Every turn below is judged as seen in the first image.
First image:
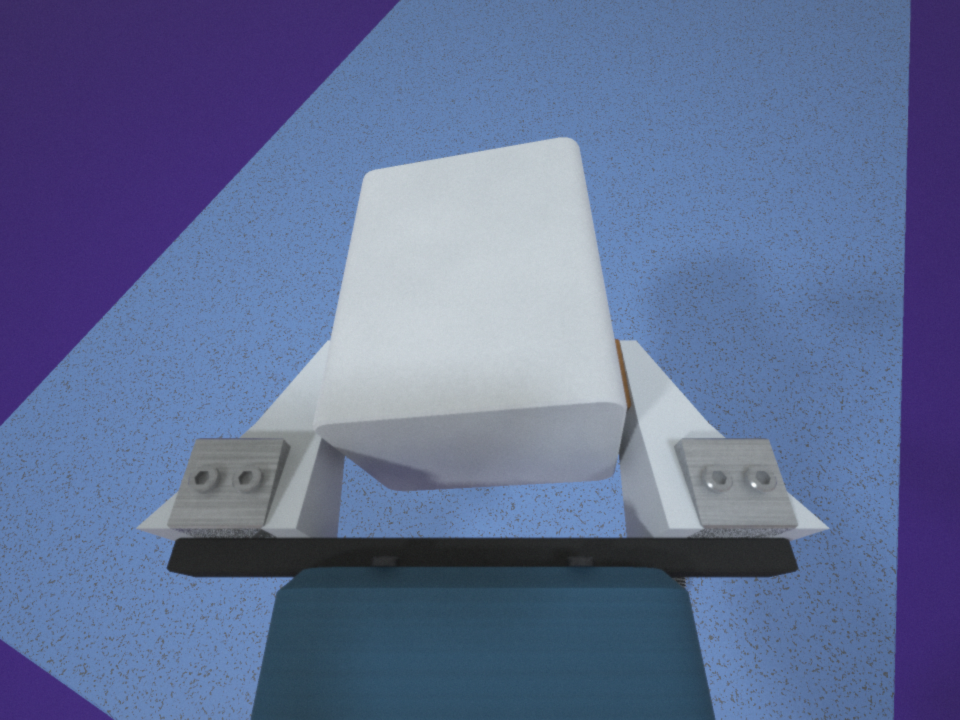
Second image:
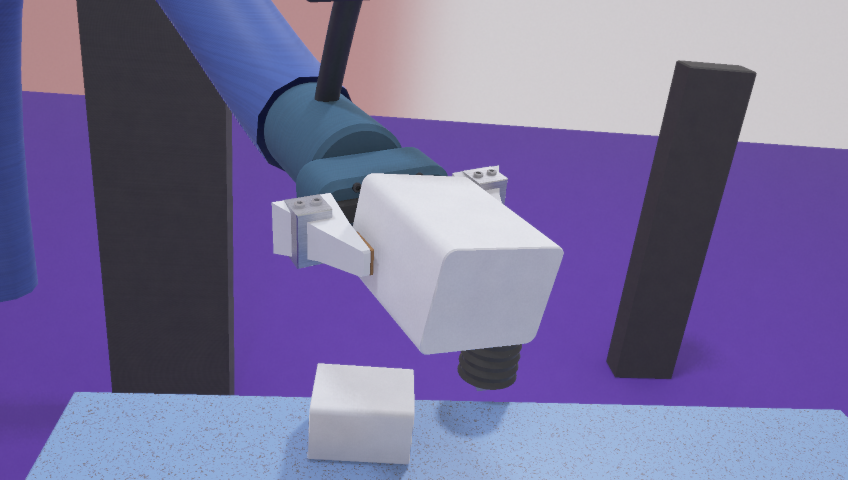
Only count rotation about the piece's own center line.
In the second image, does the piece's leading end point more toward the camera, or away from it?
toward
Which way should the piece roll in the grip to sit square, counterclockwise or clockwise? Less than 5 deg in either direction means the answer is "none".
clockwise
